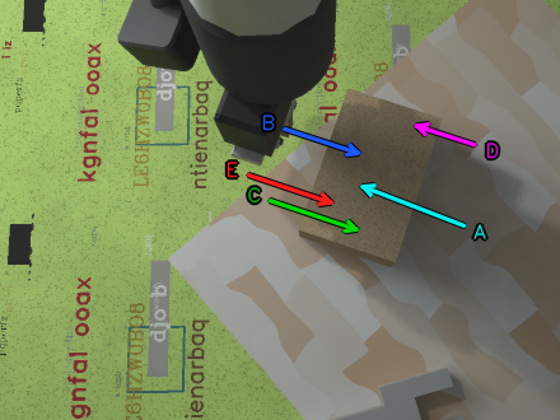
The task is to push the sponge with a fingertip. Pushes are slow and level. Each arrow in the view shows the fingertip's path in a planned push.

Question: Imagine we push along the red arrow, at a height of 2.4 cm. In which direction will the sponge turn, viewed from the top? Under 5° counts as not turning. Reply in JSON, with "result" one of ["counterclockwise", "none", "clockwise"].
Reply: {"result": "counterclockwise"}
